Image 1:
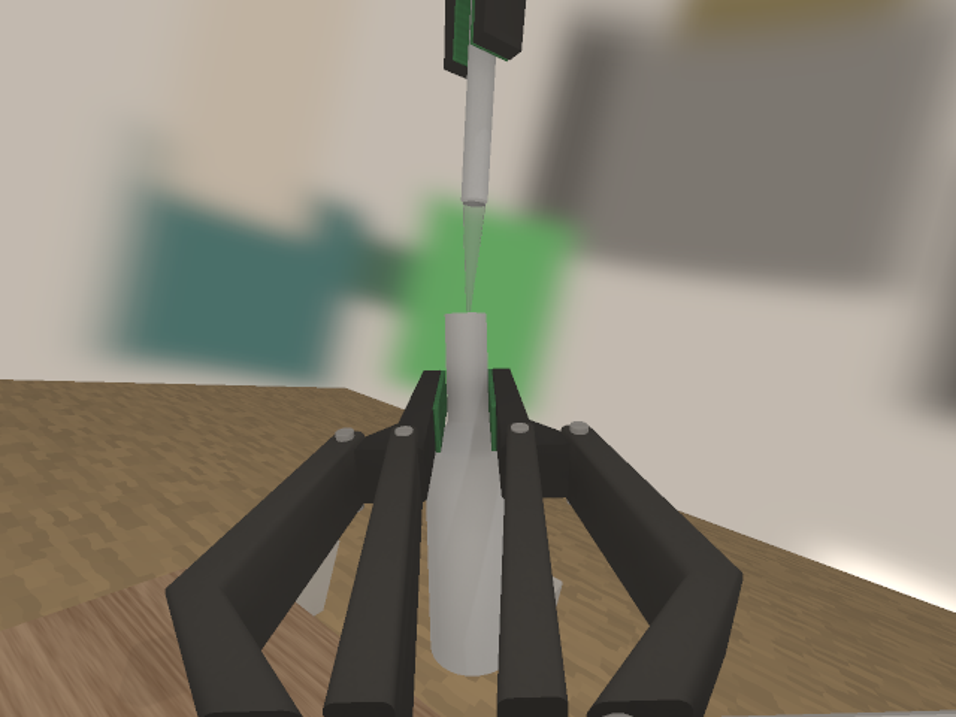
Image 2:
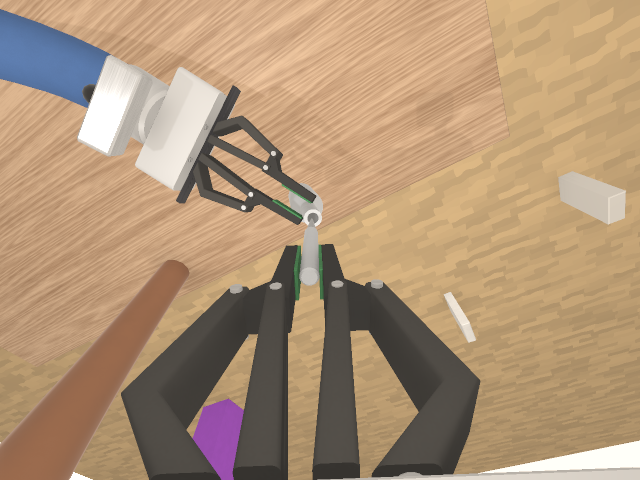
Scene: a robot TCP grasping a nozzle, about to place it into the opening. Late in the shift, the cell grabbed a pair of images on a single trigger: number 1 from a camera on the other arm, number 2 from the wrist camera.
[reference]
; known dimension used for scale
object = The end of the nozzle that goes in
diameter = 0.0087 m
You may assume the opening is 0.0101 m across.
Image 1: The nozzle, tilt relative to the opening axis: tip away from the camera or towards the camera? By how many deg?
away, 6°

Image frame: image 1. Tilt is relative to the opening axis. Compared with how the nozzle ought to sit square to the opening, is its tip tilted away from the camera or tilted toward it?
Away from the camera

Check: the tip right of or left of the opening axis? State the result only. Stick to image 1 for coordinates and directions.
right
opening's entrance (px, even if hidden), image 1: (465, 314)
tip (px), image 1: (468, 311)
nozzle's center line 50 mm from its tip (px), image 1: (475, 176)
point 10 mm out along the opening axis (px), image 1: (464, 288)
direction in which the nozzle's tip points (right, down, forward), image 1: [-0.06, 0.99, 0.13]
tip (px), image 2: (311, 219)
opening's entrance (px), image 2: (312, 218)
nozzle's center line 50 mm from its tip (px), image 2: (311, 236)
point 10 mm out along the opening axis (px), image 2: (314, 220)
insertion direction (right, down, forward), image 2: [-0.14, -0.30, 0.94]
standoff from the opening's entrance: 1 mm
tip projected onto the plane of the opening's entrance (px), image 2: (311, 219)
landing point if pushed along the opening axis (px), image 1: (468, 313)

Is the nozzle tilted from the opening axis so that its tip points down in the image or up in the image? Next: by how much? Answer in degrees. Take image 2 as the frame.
up, 1°

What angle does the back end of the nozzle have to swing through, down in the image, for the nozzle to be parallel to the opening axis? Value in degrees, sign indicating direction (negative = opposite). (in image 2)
-1
